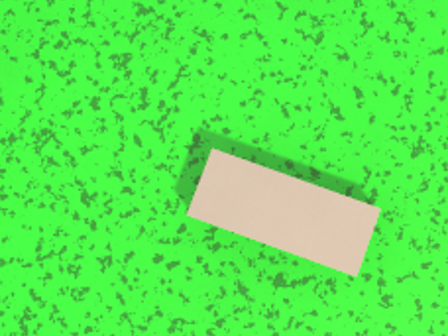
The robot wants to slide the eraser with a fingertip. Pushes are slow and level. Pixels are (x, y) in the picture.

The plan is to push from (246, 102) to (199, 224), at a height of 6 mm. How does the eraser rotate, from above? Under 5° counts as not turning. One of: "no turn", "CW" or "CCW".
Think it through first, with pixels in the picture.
In the picture, it goes mostly down.
The center of mass is at (285, 213).
The push's line passes left of the center of mass.
Pushing down, left of the center of mass, turns it counterclockwise.
Answer: CCW
